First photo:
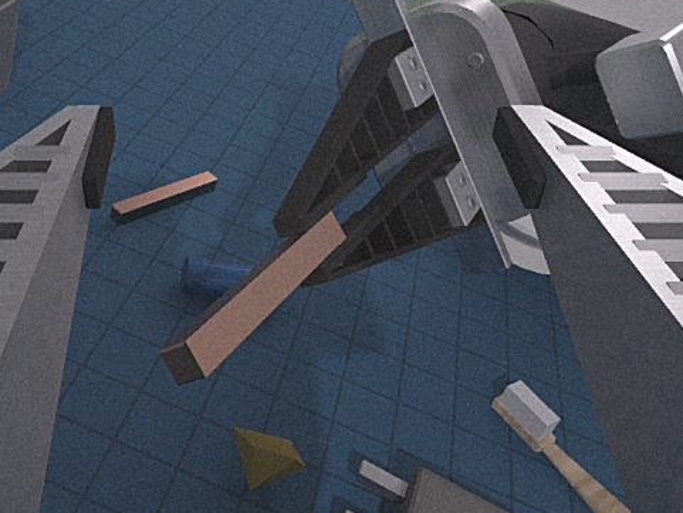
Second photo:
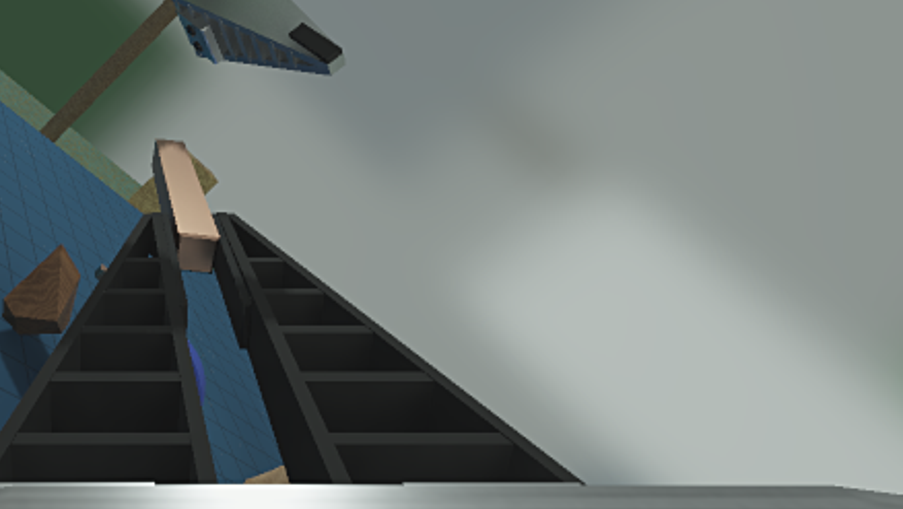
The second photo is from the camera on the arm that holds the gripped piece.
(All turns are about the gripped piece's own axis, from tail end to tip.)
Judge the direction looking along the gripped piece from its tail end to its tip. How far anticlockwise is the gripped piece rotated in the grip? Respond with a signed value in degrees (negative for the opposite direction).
-7
